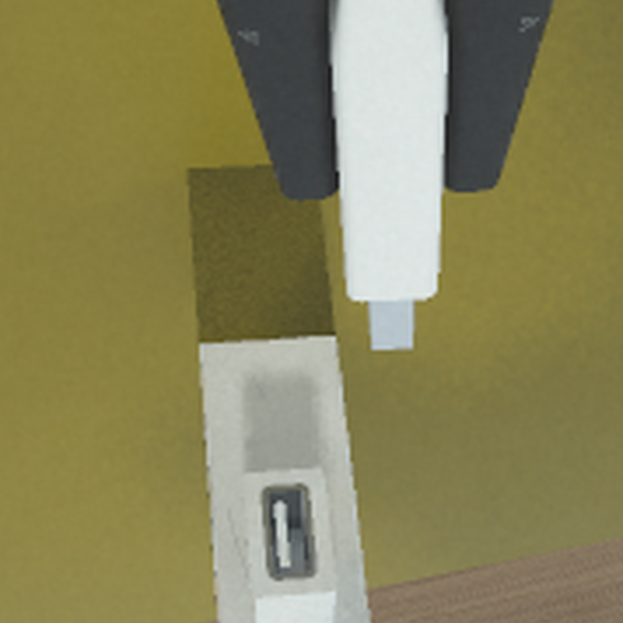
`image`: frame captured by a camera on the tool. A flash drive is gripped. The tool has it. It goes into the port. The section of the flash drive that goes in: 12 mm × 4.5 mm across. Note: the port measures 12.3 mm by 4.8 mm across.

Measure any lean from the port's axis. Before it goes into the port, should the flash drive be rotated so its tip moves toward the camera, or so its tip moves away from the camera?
It should be rotated so its tip moves toward the camera.

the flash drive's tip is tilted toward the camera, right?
no

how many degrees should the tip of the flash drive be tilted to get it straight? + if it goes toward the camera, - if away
+2°

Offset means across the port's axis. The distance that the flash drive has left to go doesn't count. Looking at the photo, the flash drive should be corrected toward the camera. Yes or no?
Yes

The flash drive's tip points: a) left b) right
b

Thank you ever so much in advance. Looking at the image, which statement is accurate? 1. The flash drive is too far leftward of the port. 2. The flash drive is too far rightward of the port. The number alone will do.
2

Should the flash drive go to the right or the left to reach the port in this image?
The left

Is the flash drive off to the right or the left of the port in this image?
The right
